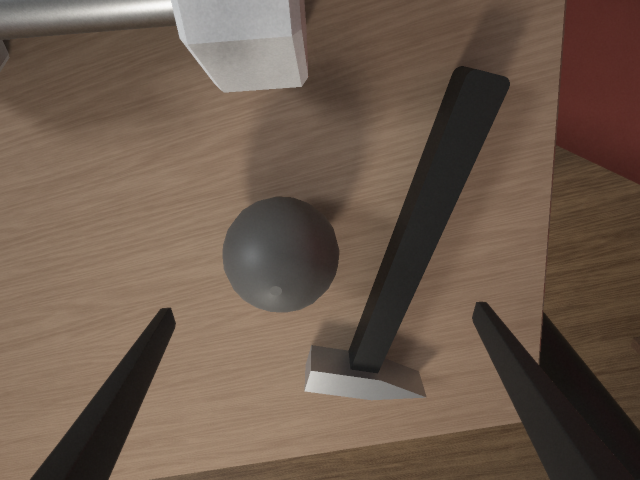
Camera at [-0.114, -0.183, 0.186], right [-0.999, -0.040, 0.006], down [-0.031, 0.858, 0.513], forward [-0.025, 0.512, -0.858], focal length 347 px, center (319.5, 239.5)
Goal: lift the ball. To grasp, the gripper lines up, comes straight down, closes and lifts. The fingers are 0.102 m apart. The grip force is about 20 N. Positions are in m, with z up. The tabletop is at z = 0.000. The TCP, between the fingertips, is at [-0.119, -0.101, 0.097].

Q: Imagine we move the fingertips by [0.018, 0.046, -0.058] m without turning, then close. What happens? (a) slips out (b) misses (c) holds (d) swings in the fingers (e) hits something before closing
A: a

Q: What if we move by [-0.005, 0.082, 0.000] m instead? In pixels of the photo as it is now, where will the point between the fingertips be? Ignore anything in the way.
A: [326, 447]

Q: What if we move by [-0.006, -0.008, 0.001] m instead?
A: [343, 297]
